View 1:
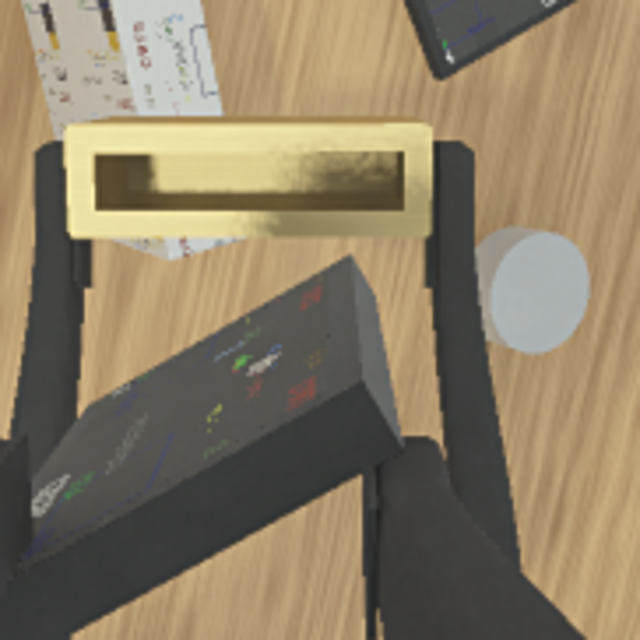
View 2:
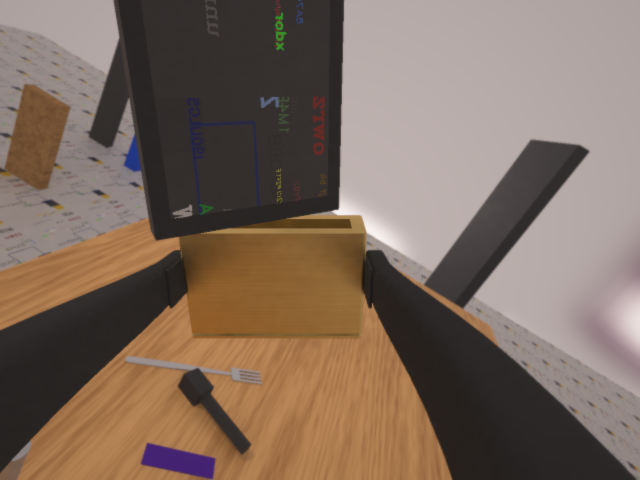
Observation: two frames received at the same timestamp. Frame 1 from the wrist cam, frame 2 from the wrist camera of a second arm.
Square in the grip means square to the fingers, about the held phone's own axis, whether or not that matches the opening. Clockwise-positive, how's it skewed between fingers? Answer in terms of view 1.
-30°
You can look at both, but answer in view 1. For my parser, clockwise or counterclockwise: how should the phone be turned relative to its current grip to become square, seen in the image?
clockwise
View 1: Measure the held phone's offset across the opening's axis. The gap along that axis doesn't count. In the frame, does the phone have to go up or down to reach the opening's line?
It has to go up in the frame.
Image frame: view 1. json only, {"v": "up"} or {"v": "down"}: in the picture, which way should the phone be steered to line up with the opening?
{"v": "up"}
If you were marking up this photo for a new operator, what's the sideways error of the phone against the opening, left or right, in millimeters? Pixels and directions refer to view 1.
Left, 2.9 mm
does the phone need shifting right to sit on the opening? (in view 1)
yes
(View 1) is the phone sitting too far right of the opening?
no
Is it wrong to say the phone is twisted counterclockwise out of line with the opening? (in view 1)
No
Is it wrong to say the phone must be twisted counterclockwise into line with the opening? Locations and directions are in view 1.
Yes
